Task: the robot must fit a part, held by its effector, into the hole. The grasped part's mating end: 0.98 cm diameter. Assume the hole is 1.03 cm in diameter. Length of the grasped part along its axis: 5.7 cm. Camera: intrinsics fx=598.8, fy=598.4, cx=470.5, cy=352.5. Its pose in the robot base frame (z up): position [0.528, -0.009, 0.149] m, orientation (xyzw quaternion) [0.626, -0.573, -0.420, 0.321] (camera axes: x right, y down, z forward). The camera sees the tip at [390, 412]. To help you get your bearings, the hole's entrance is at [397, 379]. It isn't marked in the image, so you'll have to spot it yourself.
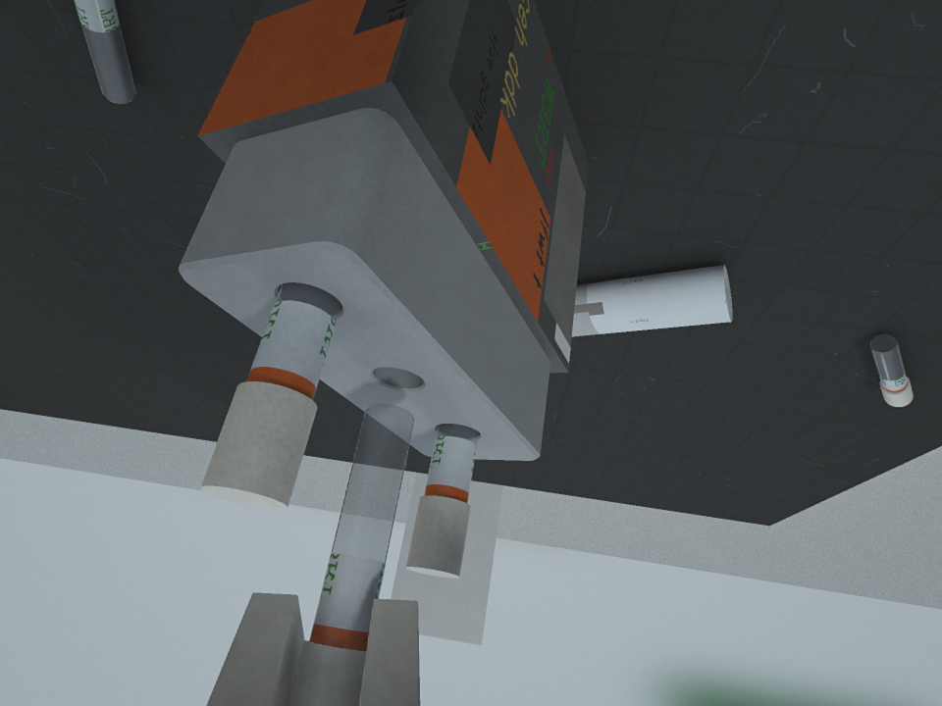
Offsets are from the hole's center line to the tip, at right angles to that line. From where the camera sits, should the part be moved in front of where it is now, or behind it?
in front
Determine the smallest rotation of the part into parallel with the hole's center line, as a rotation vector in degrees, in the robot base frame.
[-1, 1, 0]
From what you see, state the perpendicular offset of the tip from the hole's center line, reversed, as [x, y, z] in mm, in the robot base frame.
[2.1, -0.3, 0.0]
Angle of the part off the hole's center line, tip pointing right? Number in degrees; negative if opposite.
-1
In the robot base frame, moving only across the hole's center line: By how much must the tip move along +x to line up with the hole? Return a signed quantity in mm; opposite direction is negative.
2.1
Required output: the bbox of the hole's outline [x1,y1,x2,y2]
[372, 368, 423, 390]
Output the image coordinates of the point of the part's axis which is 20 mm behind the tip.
[368, 514]
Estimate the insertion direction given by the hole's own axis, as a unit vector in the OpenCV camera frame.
[0.16, -0.88, 0.44]
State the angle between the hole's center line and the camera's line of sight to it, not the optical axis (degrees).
68
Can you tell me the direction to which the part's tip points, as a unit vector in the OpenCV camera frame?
[0.15, -0.89, 0.43]
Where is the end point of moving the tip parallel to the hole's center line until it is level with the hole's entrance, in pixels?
[397, 383]
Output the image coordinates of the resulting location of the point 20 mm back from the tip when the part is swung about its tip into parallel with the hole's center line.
[366, 514]
